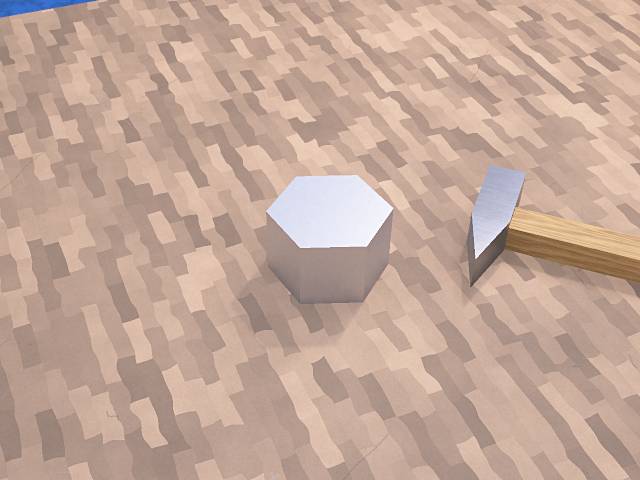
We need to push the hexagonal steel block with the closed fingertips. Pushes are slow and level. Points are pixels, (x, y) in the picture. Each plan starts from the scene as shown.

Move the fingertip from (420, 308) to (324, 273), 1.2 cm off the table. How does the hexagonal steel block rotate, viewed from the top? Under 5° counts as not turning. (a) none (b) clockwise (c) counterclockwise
b

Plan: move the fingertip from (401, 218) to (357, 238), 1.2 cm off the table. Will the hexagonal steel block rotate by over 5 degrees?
No

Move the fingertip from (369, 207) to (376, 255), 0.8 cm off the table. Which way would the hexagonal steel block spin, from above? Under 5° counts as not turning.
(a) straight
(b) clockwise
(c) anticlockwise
b
